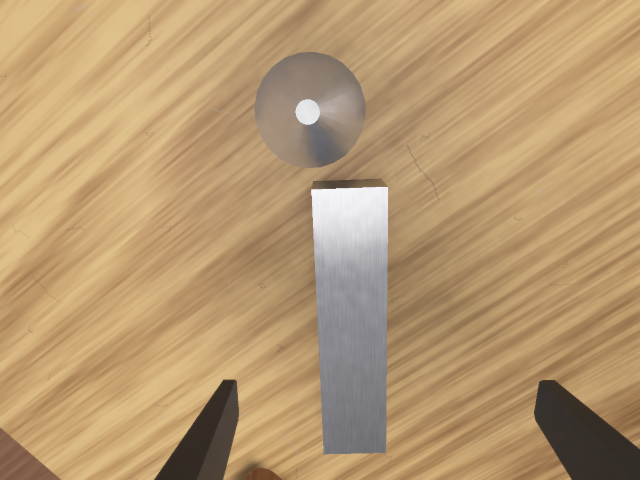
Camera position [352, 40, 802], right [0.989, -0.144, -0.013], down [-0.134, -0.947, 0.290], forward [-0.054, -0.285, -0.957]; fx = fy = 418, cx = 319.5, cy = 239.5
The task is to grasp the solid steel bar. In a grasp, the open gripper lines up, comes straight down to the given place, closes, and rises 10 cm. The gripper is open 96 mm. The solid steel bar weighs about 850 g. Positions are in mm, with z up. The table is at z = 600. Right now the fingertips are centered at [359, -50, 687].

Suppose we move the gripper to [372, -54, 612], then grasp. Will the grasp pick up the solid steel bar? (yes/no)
yes

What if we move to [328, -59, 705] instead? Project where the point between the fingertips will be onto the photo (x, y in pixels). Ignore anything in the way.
[291, 476]

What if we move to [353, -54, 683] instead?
[365, 402]
